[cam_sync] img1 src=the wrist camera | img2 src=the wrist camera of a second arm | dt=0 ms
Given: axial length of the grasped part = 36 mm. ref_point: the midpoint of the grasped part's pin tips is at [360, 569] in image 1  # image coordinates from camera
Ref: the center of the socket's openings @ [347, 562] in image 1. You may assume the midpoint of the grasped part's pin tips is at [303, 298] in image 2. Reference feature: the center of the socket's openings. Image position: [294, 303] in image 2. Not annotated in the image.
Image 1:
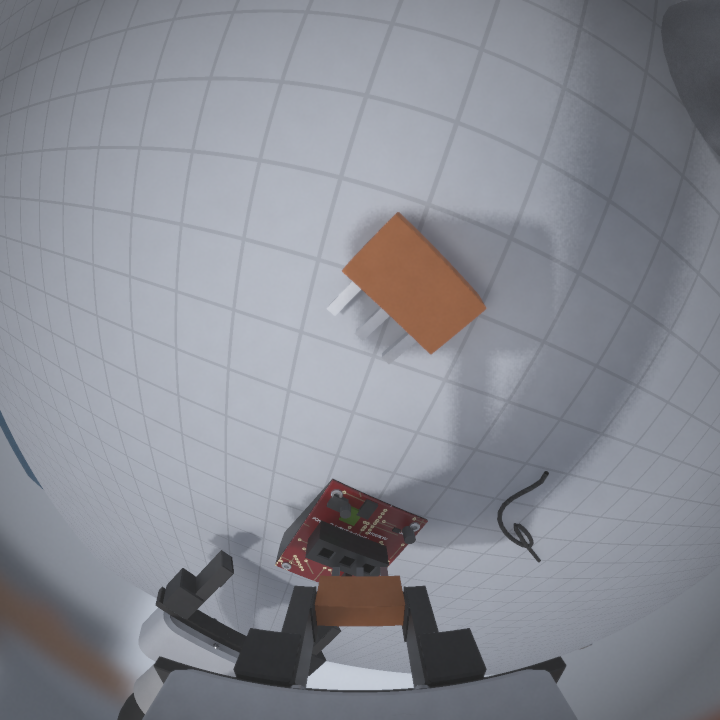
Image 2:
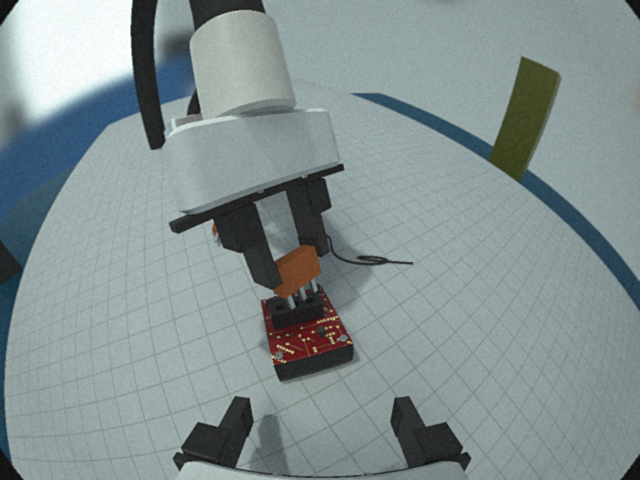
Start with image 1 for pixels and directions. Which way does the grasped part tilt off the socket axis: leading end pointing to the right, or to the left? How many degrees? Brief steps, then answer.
Leading end at [360, 569]
30 mm back along its center line: [360, 607]
If it were straight, that would be at [362, 615]
The difference has a component of 2.1 px to the left
At about 2.3 px/mm, that's 2.1 / 2.3 = 0.9 mm
Its tail end leans asin(0.9 / 30) = 2° that way, so its leading end points to the right
Answer: right, 2 degrees
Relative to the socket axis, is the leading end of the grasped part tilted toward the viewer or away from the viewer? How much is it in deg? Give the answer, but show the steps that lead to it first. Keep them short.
If it were straight, the grasped part would be seen about 48° from end-on
It's seen about 36° from end-on
Its tail end leans 48 - 36 = 12° toward the viewer, so its leading end points away from the viewer
Answer: away, 12 degrees
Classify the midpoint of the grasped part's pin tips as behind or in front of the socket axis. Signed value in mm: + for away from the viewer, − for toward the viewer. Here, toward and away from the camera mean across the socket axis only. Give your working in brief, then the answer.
Image 1: leading end at [360, 569], socket at [347, 562]
Image 2: leading end at [303, 298], socket at [294, 303]
Let g be the gap along the axis, d the offset away from image 1's camera, and s the offset to the right in image 1
s ≈ 6.2 mm
In image 1 it looks 4.2 mm out along the axis: 0.72 g + 0.69 d - 0.02 s = 4.2
In image 2 it looks 2.2 mm out along the axis: 0.76 g - 0.52 d + 0.39 s = 2.2
Solving: g = 2.3 mm, d = 3.8 mm
Answer: 3.8
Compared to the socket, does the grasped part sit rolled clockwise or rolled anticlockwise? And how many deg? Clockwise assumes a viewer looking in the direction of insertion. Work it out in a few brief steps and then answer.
Across its leading end, its midline runs from [332, 569] to [387, 569]
Matched to the socket, that would run from [336, 559] to [383, 579]
So it's rolled about 30° anticlockwise
Answer: anticlockwise, 30 degrees
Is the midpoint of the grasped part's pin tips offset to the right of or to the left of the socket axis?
right
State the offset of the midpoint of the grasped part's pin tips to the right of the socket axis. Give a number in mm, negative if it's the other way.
6.2
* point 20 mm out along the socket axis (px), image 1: [347, 591]
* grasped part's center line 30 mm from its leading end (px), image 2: [292, 264]
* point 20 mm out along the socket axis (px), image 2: [291, 282]
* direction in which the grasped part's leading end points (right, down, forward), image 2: [0.23, 0.92, 0.33]
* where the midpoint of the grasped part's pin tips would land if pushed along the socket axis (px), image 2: [304, 301]
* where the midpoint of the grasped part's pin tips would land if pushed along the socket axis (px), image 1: [359, 566]
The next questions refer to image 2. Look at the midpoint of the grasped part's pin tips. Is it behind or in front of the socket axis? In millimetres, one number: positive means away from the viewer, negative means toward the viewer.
0.8
